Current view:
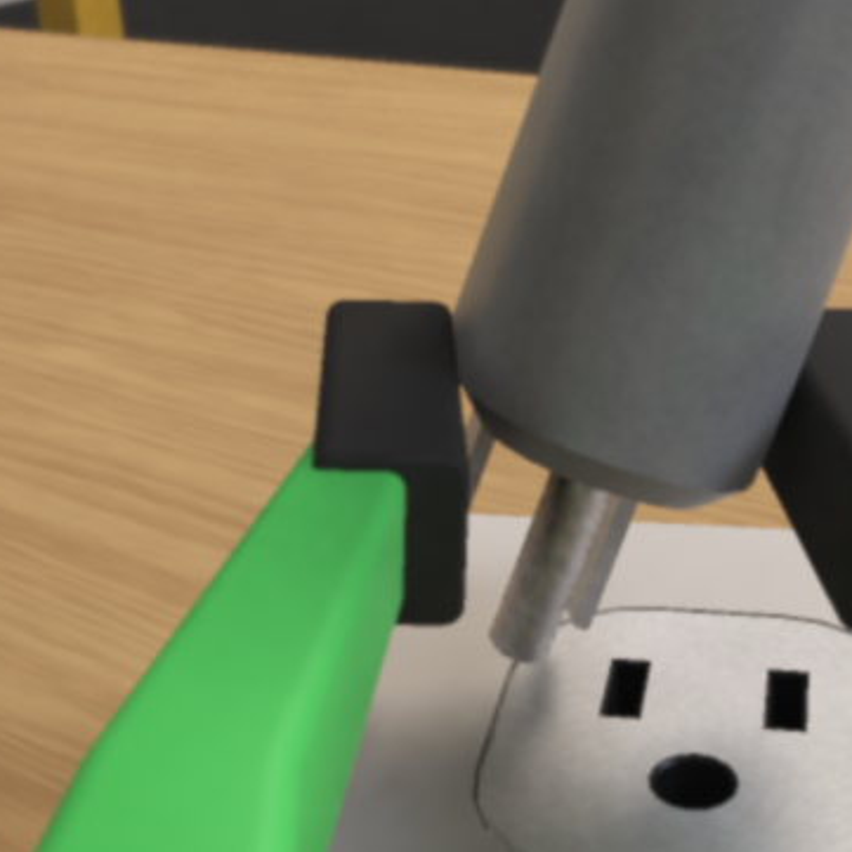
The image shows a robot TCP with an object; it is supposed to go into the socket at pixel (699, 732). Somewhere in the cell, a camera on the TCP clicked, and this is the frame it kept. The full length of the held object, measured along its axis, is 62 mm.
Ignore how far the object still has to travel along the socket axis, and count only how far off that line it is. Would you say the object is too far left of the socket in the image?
Yes

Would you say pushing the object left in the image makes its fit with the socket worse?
Yes

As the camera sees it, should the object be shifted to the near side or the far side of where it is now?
the near side

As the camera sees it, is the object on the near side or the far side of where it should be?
the far side

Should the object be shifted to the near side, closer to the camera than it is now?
Yes

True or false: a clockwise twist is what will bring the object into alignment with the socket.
True

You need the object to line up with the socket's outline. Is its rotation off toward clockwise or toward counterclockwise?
It's off toward counterclockwise.

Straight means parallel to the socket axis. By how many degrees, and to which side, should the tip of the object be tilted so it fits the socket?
23° to the right

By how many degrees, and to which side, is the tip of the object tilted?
23° to the left

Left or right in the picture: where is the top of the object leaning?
Right

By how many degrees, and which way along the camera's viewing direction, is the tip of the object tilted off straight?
11° toward the camera
